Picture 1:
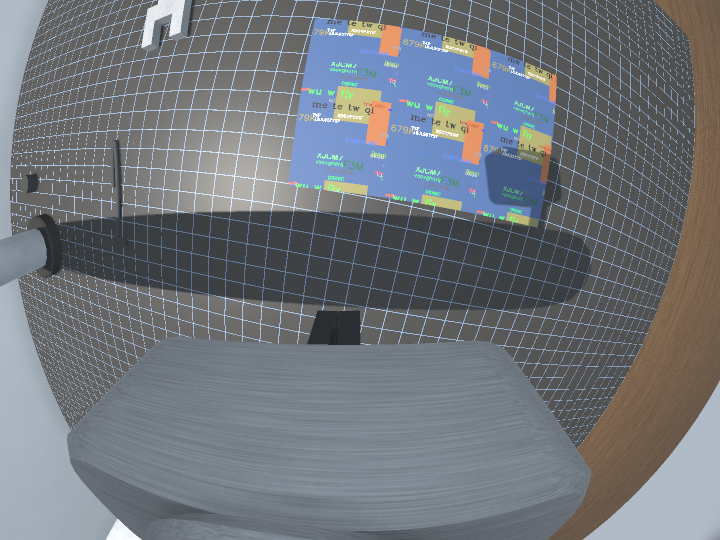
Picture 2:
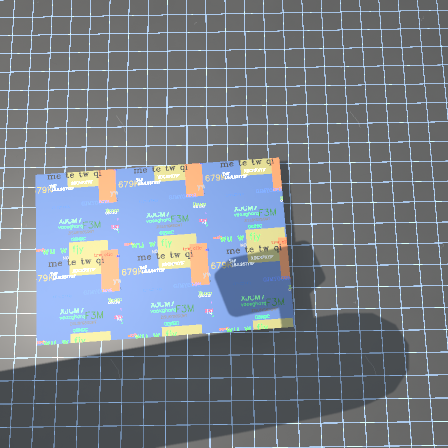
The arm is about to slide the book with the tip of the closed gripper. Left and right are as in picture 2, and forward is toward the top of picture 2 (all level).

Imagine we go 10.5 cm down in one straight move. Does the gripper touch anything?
No
